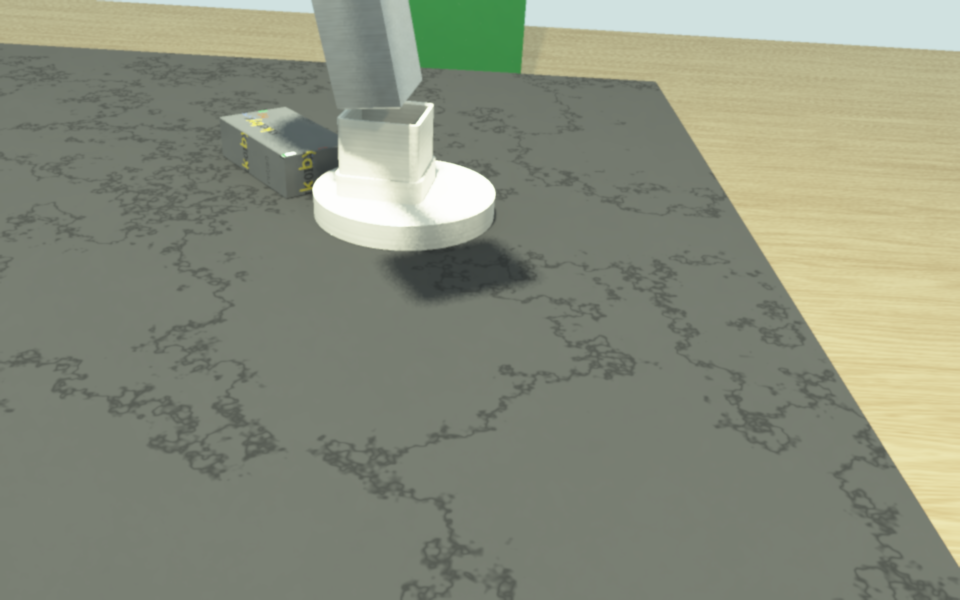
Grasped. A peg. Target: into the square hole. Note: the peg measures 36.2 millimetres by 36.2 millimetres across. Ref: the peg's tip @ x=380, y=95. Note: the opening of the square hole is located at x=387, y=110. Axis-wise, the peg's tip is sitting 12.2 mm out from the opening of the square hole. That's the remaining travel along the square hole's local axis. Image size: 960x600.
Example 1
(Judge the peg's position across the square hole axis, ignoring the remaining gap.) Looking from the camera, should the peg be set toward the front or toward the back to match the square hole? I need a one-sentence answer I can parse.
It should be set toward the back.
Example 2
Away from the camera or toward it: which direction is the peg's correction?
Away from the camera.
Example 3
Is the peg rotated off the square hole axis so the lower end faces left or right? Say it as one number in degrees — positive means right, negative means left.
11
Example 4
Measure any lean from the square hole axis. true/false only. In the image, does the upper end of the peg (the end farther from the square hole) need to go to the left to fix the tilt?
false
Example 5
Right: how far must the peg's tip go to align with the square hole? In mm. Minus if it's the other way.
3
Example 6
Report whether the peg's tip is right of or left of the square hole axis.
left
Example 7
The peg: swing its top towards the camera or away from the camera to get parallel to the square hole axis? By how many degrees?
away, 6 degrees
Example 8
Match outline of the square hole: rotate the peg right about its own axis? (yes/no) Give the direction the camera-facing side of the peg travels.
yes
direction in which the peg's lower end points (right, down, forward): [0.13, 0.81, 0.58]
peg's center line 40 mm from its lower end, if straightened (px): x=380, y=19
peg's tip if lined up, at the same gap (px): x=387, y=89
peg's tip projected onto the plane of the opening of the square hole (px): x=380, y=118
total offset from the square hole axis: 15 mm
